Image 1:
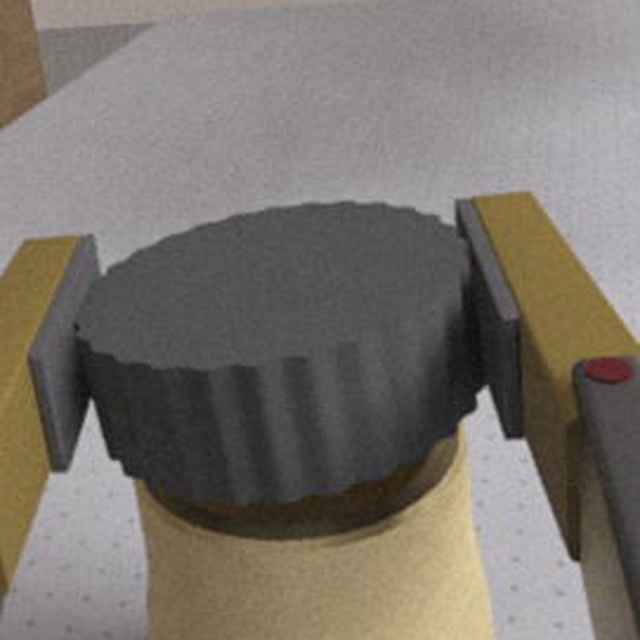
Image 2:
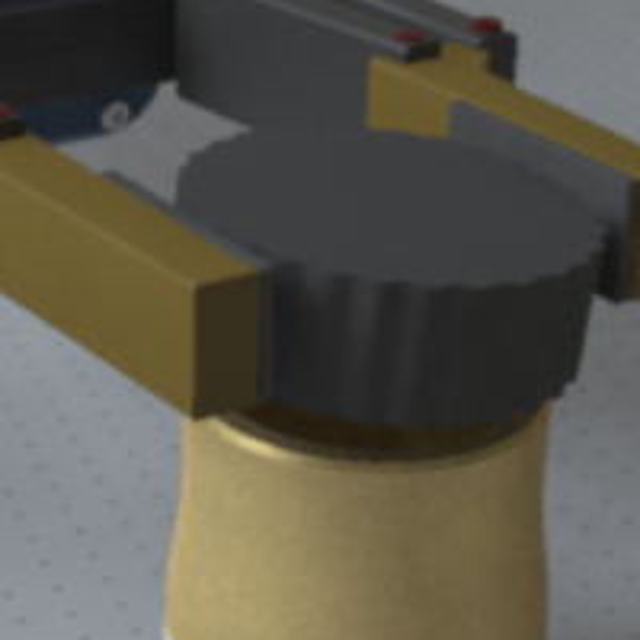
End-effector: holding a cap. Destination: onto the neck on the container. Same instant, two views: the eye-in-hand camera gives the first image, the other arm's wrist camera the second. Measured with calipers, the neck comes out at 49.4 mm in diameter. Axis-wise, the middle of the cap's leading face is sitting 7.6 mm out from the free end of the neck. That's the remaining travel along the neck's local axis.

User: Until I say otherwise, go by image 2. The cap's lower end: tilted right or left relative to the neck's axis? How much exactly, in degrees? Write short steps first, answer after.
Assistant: Lower end at [371, 330]
10 mm back along its center line: [382, 261]
If it were straight, that would be at [375, 261]
The difference has a component of 6.8 px right
At about 7.63 px/mm, that's 6.8 / 7.63 = 0.9 mm
Its top leans asin(0.9 / 10) = 5° that way, so its lower end points left
Answer: Left, 5°

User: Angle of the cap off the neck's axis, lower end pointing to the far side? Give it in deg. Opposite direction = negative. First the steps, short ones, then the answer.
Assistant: If it were straight, the cap would be seen about 66° from end-on
It's seen about 66° from end-on
Its top leans 66 - 66 = 0°
Answer: 0
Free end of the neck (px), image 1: [295, 435]
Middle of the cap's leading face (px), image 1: [290, 390]
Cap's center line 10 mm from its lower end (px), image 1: [277, 328]
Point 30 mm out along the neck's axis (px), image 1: [273, 251]
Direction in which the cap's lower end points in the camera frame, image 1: [0.20, 0.94, 0.29]
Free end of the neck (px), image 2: [368, 381]
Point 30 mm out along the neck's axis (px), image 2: [378, 171]
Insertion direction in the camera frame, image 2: [-0.02, 0.90, 0.44]
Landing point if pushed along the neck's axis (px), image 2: [369, 381]
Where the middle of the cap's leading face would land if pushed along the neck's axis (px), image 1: [295, 434]
